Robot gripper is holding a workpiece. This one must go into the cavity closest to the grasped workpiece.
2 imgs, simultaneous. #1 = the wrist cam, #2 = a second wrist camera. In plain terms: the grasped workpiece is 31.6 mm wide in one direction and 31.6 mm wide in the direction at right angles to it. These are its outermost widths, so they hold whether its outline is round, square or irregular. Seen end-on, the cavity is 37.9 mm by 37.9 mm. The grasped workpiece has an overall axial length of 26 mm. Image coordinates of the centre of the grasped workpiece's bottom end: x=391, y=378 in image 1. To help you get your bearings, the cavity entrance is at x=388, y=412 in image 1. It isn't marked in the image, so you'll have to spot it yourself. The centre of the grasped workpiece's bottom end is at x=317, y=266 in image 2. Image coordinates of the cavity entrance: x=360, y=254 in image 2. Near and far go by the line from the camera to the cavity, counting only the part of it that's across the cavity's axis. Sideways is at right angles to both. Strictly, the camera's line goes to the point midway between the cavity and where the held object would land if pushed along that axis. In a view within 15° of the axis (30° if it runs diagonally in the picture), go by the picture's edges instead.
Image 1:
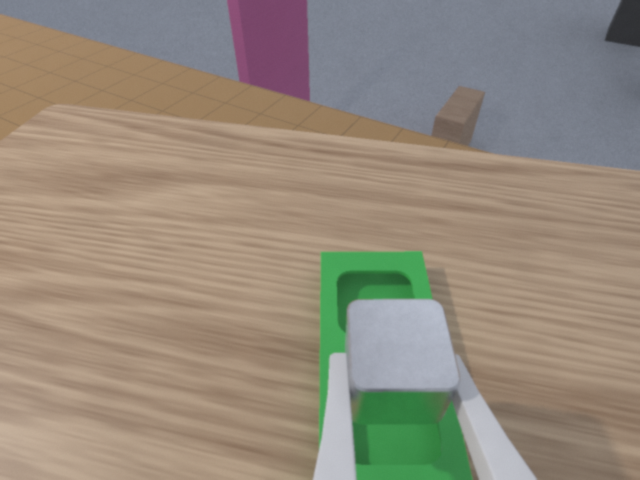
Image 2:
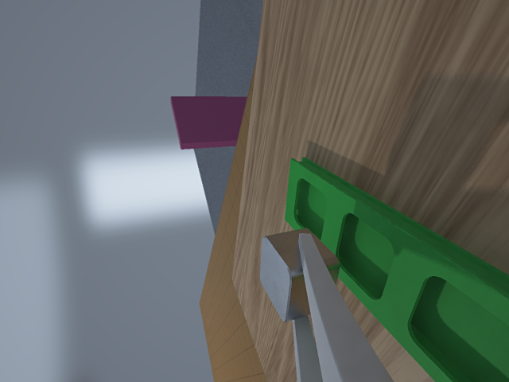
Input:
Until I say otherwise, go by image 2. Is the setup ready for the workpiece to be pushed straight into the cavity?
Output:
Yes. It's lined up and straight, so guide it straight in.
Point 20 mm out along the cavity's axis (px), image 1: x=394, y=390
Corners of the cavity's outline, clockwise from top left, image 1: x=338, y=367, x=428, y=367, x=446, y=464, x=341, y=464
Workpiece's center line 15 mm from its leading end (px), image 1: x=396, y=357
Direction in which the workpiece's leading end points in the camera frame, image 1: [0.01, 0.69, 0.72]
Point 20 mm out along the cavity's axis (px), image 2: x=330, y=262
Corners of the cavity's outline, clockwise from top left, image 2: x=344, y=208, x=397, y=246, x=378, y=306, x=333, y=260
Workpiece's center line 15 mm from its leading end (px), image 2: x=292, y=272
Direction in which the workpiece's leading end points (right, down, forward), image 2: [0.93, -0.12, 0.35]
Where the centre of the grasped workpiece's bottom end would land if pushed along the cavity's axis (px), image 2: x=358, y=255
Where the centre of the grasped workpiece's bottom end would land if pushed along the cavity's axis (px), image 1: x=383, y=409
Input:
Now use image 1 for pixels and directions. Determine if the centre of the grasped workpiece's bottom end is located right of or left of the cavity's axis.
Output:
Left
